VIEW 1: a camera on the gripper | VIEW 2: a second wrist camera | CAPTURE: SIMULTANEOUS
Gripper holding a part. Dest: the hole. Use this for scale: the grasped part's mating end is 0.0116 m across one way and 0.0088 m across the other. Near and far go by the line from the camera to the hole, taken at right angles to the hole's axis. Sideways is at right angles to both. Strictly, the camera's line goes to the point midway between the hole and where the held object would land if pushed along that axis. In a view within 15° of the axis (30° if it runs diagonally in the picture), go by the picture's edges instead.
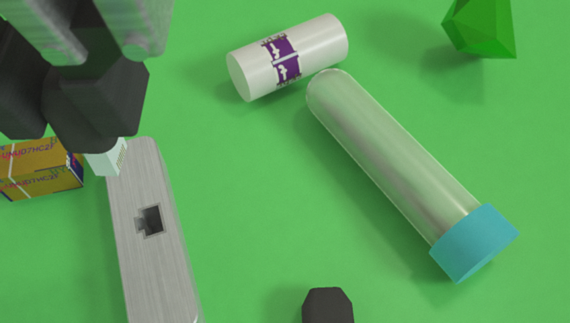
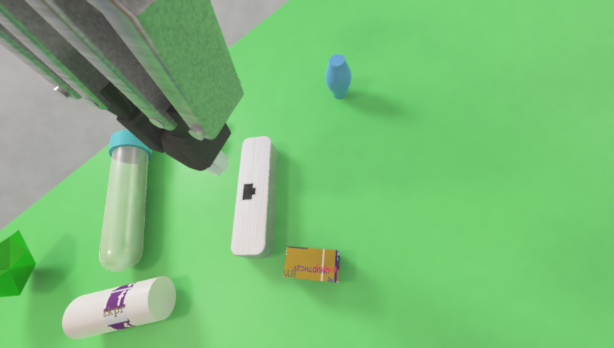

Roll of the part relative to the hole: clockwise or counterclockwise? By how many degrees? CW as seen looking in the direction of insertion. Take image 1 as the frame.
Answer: 21° clockwise
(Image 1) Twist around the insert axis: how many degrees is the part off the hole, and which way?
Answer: 21°, clockwise
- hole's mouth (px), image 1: (152, 220)
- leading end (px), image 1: (112, 160)
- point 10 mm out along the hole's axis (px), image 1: (144, 208)
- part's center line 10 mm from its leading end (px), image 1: (101, 140)
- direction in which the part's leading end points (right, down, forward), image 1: [-0.02, 0.59, 0.81]
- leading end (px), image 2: (219, 165)
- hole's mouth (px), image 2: (247, 191)
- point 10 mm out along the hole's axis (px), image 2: (241, 186)
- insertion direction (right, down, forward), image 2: [0.18, 0.40, 0.90]
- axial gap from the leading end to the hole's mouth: 41.8 mm
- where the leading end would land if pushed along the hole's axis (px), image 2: (249, 191)
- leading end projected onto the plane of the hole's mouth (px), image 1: (149, 221)
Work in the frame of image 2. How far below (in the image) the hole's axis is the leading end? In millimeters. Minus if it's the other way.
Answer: -0.8
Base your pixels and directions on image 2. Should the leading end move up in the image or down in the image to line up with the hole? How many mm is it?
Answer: 0.8 mm down
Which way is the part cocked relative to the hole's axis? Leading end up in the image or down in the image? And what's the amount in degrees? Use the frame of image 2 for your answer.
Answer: 3° up
